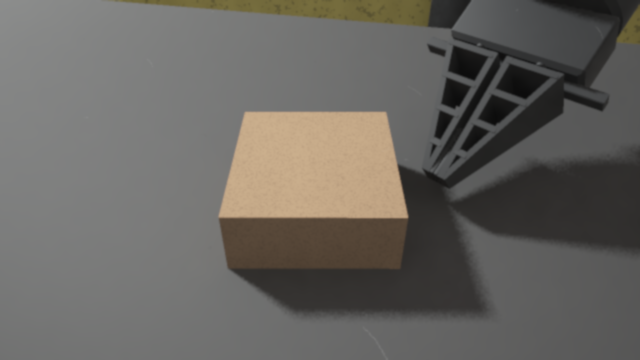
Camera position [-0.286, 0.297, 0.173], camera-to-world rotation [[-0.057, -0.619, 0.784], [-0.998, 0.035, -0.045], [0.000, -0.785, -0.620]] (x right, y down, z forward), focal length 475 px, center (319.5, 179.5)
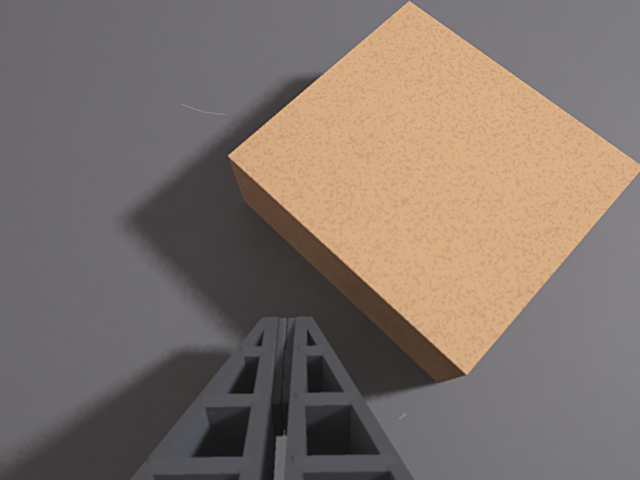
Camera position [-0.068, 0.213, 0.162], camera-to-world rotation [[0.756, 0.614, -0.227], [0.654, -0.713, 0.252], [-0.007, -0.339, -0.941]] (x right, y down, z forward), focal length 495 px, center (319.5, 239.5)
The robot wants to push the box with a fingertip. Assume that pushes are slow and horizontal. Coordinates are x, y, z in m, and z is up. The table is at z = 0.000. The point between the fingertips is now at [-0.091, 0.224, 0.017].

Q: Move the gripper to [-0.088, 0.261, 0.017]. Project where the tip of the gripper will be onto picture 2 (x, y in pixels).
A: [376, 249]

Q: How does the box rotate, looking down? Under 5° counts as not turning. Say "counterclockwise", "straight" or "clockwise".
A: straight

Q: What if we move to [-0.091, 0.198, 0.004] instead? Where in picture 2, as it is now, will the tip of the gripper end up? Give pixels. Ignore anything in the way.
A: [233, 406]

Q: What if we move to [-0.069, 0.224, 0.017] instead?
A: [347, 384]

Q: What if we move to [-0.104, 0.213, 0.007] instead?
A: [235, 340]
